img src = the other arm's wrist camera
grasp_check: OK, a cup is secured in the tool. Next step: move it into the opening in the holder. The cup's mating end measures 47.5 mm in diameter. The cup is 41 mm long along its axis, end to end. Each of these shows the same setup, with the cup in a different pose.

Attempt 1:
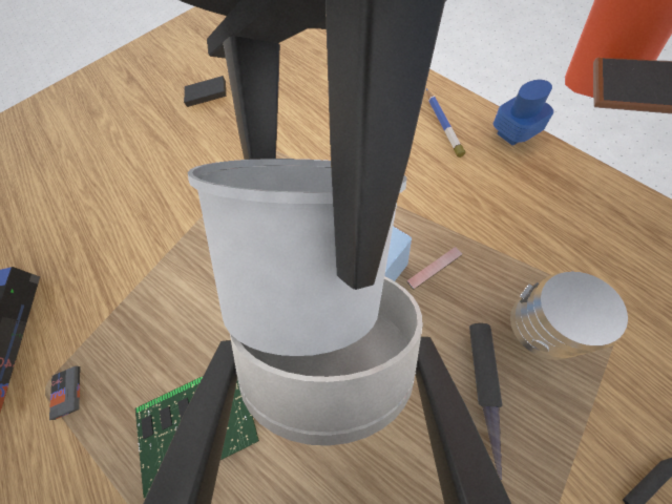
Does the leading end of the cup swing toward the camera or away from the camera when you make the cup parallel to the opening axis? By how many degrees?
Away, 2°
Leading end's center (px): (302, 303)
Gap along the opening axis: 1 mm

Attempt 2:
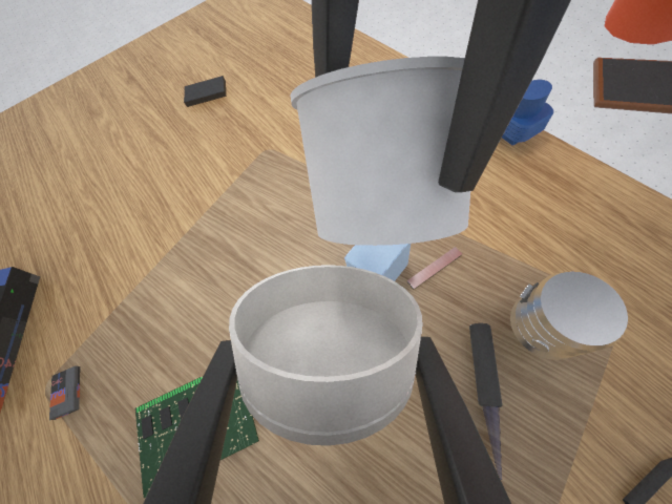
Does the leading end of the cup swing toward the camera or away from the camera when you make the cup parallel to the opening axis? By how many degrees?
Away, 8°
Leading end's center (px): (389, 226)
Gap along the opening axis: 22 mm

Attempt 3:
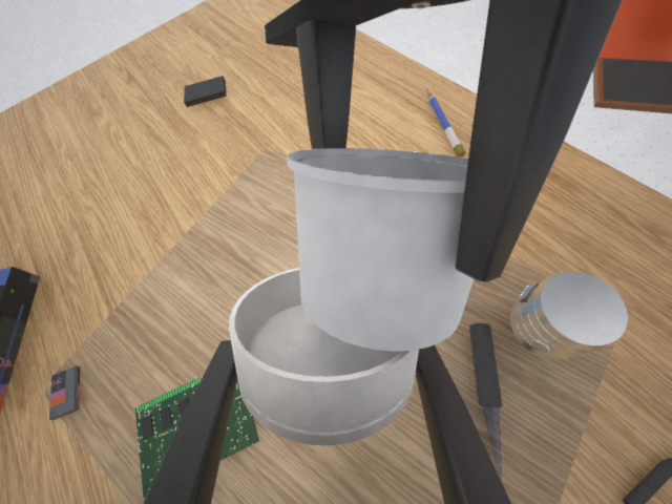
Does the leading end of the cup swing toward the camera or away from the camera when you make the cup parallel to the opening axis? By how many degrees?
Away, 1°
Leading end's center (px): (379, 296)
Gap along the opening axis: 4 mm

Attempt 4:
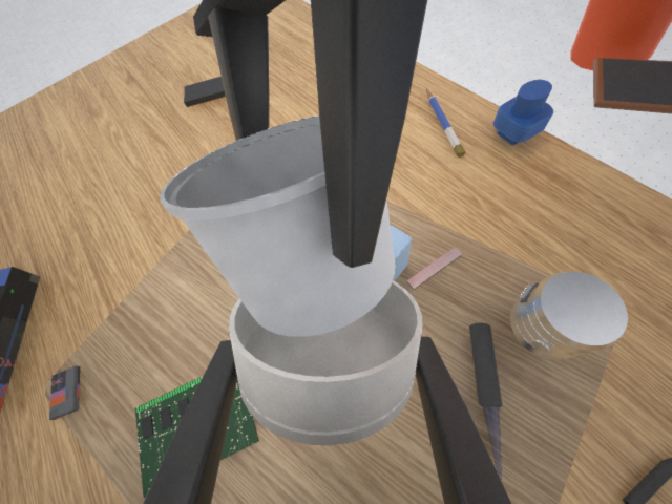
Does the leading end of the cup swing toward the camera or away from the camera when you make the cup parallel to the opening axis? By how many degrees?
Toward, 11°
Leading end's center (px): (320, 275)
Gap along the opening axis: 9 mm

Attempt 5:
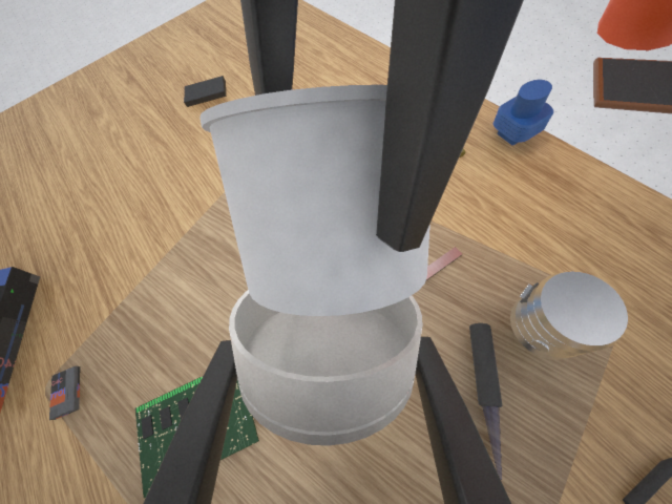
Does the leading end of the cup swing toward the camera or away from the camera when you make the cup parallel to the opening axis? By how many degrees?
Away, 8°
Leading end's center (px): (337, 273)
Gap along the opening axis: 15 mm

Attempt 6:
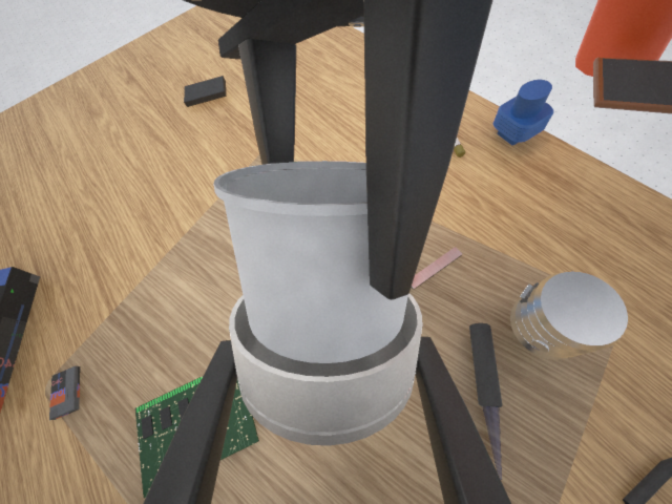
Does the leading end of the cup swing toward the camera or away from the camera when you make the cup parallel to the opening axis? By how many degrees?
0°
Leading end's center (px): (326, 307)
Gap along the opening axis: 0 mm

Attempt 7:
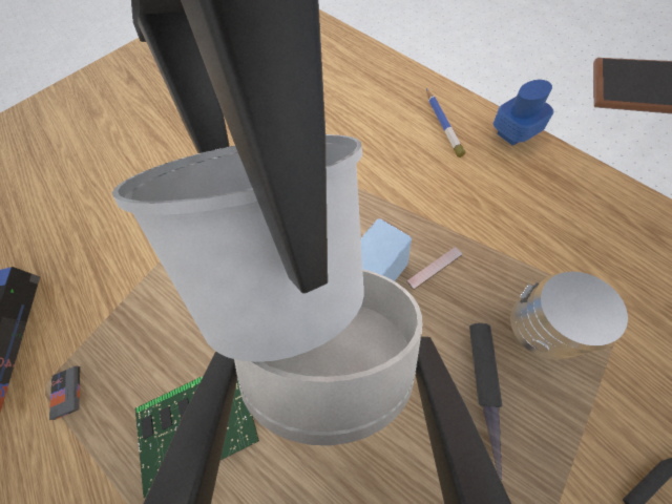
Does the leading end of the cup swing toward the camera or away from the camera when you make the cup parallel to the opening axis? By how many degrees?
Toward, 4°
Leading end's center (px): (284, 297)
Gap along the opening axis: 6 mm

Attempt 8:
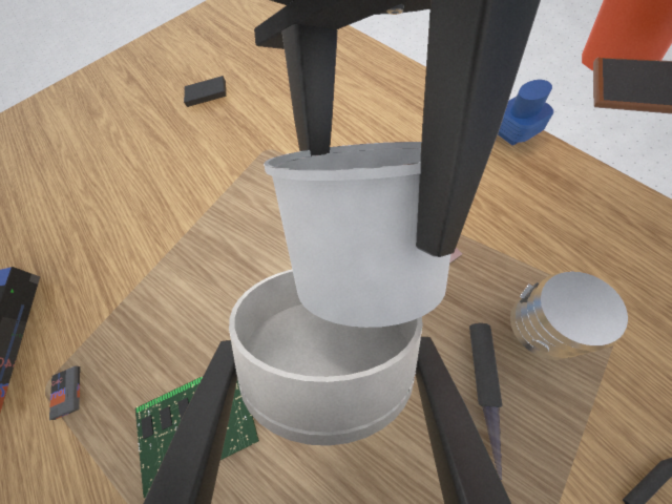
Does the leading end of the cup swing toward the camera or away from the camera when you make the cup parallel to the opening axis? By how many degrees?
0°
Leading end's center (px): (369, 281)
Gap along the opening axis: 5 mm
